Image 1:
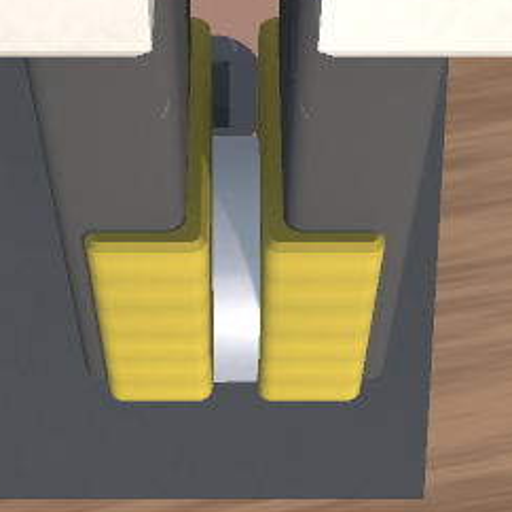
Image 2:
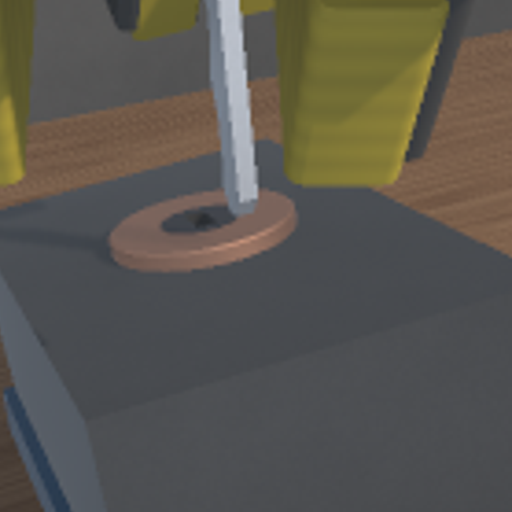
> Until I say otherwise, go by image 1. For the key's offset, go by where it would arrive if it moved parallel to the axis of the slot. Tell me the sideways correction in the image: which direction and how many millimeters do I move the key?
Left, 1.6 mm
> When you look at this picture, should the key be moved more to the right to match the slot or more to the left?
left
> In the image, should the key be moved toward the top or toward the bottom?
Top
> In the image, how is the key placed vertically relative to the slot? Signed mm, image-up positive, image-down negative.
-16.7 mm
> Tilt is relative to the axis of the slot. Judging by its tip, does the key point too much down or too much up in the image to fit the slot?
up
